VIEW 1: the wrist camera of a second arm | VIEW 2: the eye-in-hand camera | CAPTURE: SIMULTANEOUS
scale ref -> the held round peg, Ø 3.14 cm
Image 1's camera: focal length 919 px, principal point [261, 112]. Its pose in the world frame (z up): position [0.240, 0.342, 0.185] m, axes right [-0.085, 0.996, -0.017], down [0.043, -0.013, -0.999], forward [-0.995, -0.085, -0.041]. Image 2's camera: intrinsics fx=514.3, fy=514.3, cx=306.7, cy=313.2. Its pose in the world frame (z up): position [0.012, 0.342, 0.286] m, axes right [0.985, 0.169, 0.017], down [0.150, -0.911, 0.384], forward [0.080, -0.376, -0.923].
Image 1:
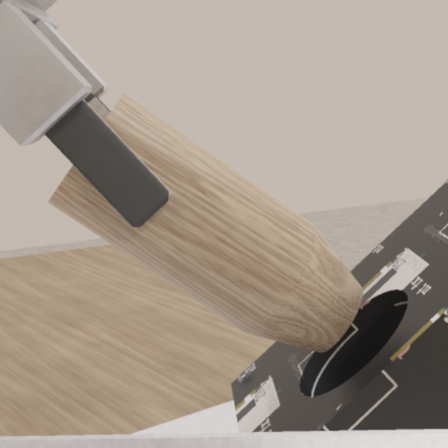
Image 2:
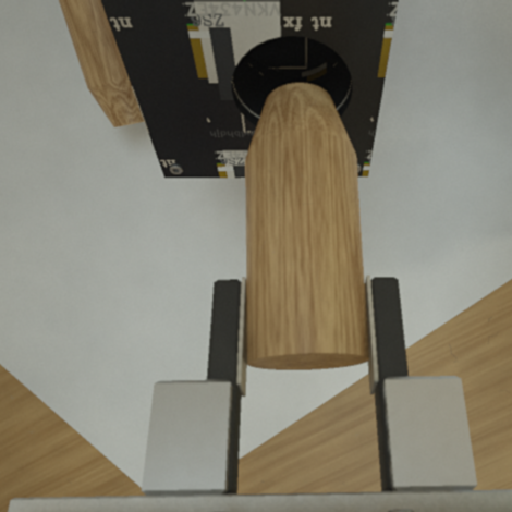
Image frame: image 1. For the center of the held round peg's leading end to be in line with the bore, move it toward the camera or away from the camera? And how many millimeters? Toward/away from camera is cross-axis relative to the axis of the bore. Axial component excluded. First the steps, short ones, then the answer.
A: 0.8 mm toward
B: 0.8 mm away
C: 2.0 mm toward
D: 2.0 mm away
Image 1: tip at [339, 318], bore at [352, 341]
Image 2: tip at [298, 104], bore at [292, 91]
Let g be the gap along the axis, d the offset away from image 1's camera, and s the offset to the right in image 1
s ≈ 1.4 mm
In image 1 it looks 6.2 mm out along the axis: 0.94 g + 0.33 d = 6.2
In image 2 it looks 1.9 mm across the axis (right is positive): -1.0 d - 0.07 s = 1.9
Solving: g = 7.3 mm, d = -2.0 mm
Final answer: D
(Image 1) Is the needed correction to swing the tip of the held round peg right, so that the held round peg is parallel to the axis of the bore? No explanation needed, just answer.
no
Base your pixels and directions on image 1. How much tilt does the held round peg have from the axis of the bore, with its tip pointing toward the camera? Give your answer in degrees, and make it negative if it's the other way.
-1
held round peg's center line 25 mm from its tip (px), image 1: [257, 263]
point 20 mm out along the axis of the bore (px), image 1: [299, 284]
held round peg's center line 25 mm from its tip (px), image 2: [301, 183]
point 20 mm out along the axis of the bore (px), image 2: [292, 141]
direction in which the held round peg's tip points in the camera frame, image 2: [-0.04, -0.97, 0.23]
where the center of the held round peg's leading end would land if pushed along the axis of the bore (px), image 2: [298, 87]
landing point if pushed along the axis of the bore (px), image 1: [358, 339]
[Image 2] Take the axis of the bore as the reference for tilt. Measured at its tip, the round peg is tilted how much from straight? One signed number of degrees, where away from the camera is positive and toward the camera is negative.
-12°
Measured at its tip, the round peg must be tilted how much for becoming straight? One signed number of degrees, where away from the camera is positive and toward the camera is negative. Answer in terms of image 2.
+12°
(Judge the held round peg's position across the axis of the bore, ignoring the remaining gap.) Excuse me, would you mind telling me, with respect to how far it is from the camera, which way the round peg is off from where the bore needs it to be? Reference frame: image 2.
Too near the camera
